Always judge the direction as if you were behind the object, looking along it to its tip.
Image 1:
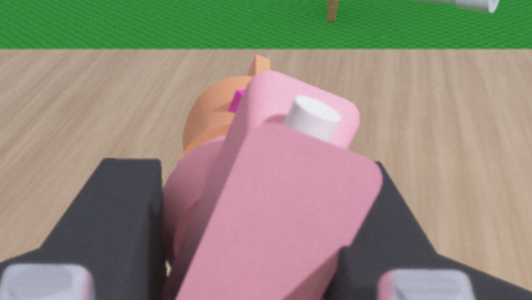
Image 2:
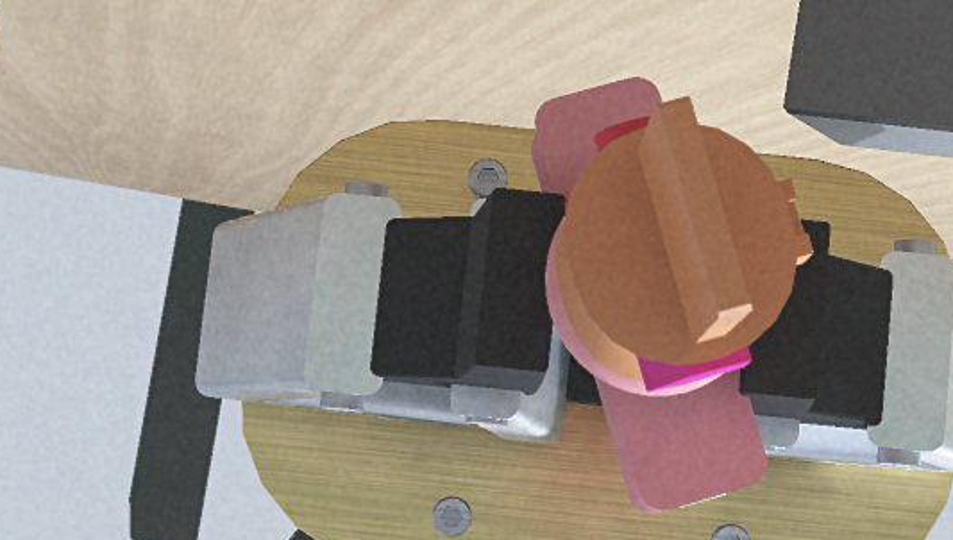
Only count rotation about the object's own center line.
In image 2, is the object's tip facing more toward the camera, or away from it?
Toward

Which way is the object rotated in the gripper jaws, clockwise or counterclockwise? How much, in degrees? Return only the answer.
22° clockwise
